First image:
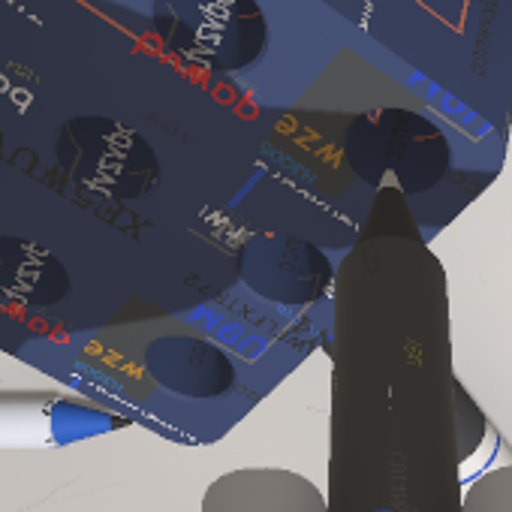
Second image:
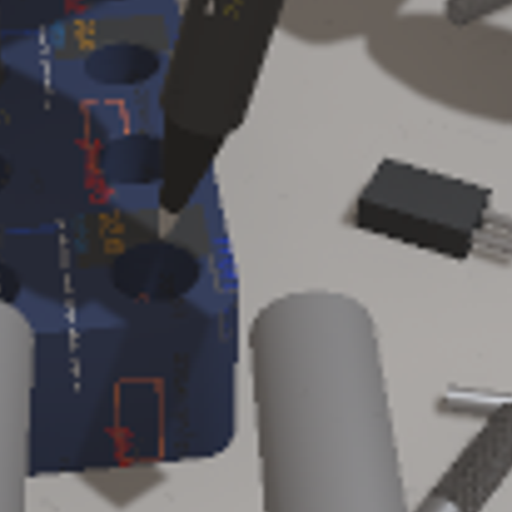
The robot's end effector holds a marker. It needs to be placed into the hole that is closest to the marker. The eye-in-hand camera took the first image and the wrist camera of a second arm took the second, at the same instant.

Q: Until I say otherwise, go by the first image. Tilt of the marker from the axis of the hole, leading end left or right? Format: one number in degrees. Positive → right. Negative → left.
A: -7
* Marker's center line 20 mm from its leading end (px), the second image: (187, 153)
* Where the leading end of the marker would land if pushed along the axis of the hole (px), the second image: (163, 263)
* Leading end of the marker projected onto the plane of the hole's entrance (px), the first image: (396, 144)
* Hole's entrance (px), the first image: (395, 155)
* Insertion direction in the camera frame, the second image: [-0.03, 0.69, 0.73]
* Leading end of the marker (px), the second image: (162, 235)
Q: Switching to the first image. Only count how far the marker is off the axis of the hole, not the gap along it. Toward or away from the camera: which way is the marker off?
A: Toward the camera
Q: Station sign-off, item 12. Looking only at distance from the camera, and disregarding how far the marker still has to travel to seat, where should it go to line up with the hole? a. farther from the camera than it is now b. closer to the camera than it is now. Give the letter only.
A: a
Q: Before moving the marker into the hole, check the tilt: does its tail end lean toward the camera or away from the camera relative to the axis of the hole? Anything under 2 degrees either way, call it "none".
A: Toward
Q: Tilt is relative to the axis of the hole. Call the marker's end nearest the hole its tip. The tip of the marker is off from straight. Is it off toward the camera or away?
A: away
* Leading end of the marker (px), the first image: (389, 174)
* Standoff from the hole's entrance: 7.2 mm
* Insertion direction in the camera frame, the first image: [0.10, -0.79, 0.60]
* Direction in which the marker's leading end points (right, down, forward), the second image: [-0.27, 0.67, 0.69]
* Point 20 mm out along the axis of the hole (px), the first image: (375, 240)
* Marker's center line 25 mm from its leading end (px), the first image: (390, 263)
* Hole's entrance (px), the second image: (154, 268)
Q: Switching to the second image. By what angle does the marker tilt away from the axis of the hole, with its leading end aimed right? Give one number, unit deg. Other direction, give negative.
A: -14
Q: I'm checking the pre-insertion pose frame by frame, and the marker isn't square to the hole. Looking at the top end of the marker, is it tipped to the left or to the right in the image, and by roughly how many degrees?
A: To the right, about 14°
